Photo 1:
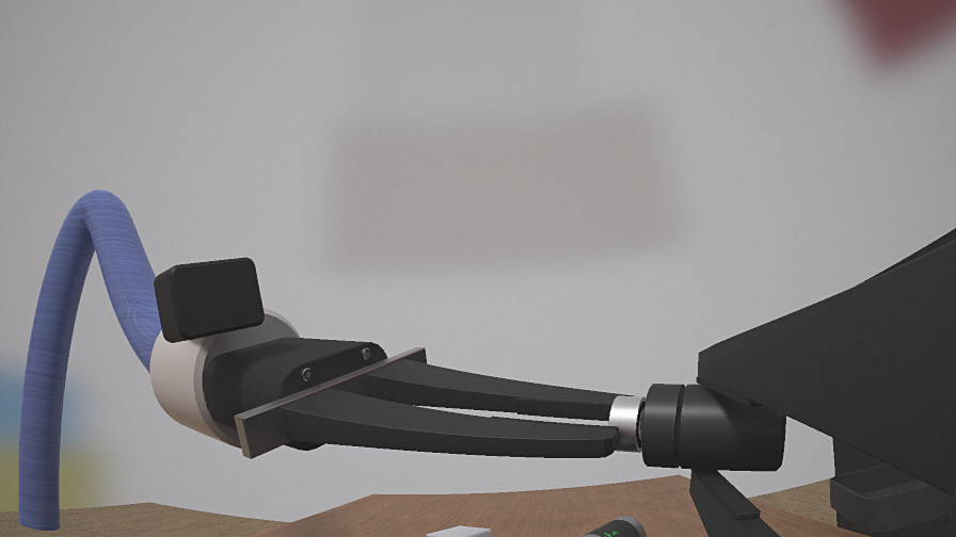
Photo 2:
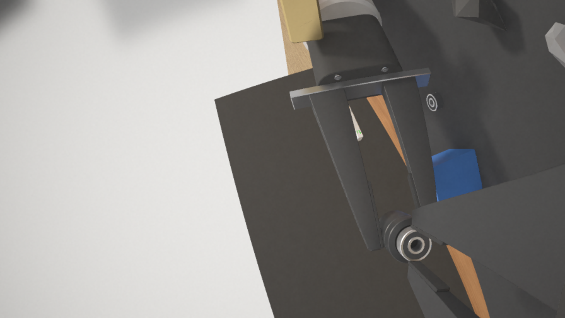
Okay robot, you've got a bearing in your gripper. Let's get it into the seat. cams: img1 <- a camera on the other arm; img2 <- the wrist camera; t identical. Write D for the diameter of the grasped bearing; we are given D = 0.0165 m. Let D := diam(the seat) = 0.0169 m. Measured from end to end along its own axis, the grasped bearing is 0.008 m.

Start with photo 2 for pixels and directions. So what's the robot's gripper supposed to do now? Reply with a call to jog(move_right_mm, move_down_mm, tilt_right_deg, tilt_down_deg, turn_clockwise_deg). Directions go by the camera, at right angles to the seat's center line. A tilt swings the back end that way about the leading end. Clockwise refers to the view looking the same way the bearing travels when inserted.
jog(0.0, 0.0, 0, 0, 0)
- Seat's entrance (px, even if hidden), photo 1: (650, 425)
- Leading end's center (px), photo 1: (642, 424)
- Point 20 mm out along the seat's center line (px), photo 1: (585, 421)
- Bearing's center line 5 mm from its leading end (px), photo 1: (625, 423)
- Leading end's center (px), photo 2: (411, 242)
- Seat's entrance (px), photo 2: (410, 241)
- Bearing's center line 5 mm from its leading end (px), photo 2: (414, 244)
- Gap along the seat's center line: 2.5 mm
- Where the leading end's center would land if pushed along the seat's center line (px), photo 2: (410, 241)
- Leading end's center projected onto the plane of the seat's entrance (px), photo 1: (650, 425)
